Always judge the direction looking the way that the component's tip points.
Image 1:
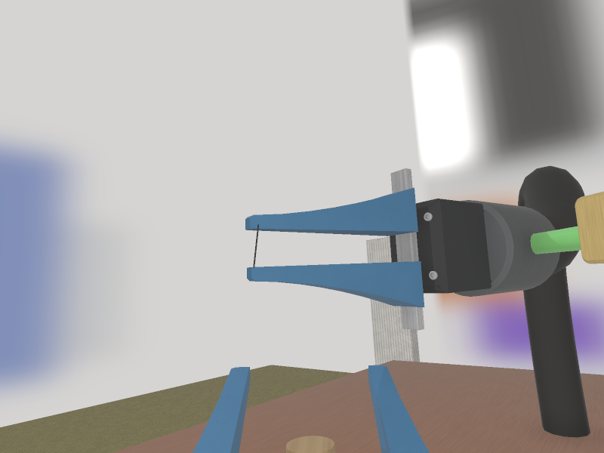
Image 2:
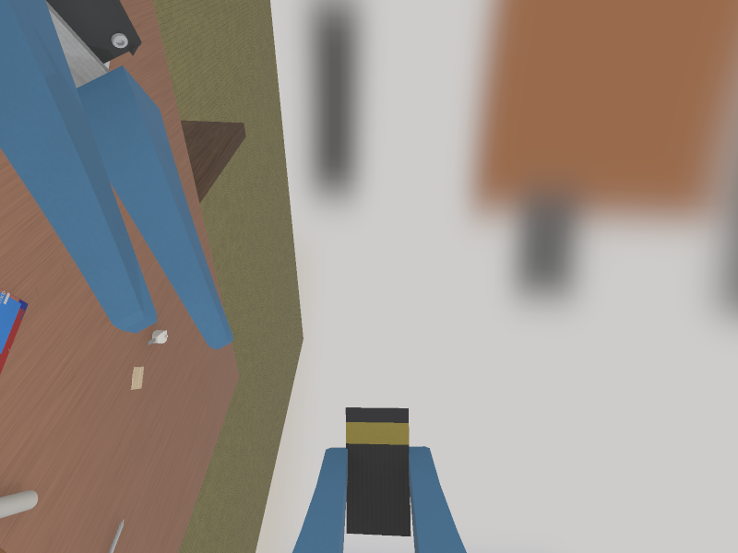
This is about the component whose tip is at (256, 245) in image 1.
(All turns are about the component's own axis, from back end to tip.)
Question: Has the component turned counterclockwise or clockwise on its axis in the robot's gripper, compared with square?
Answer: Counterclockwise
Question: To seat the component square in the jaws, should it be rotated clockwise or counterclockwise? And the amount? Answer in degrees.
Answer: Clockwise, 8.0 degrees
